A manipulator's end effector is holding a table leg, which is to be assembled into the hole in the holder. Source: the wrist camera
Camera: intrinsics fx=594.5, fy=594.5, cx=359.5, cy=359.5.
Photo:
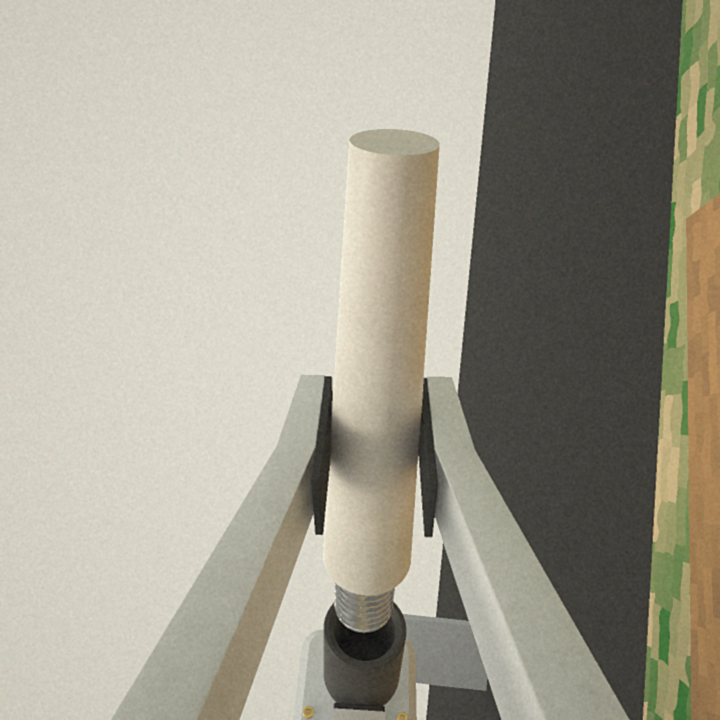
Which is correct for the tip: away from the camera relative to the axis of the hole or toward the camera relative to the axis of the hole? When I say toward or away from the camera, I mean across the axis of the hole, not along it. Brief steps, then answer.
Tip at [363, 605], hole at [365, 627]
Gap along the axis ≈ 7.9 mm
Pushed straight in, it lands at [362, 621]
Its miss has a component of 5.5 px away from the camera
Scale that way ≈ 3.47 px/mm
Offset = 5.5 / 3.47 = 1.6 mm
=> away
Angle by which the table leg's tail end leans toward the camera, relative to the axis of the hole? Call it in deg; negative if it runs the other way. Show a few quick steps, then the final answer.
If it were straight, the table leg would be seen about 30° from end-on
It's seen about 32° from end-on
Its tail end leans 32 - 30 = 2° away from the camera, so its tip points toward the camera
=> -2
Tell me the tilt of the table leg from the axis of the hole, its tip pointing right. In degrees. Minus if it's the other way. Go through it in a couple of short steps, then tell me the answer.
Tip at [363, 605]
50 mm back along its center line: [372, 477]
If it were straight, that would be at [372, 481]
The difference has a component of 0.8 px left
At about 4.57 px/mm, that's 0.8 / 4.57 = 0.2 mm
Its tail end leans asin(0.2 / 50) = 0° that way
=> 0
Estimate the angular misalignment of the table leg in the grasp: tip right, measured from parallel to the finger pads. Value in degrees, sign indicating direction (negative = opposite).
-2
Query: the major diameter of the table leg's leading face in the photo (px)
54 px
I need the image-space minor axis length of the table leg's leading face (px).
49 px
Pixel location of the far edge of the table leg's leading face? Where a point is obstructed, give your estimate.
[365, 582]
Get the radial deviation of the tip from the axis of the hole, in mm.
1.8 mm
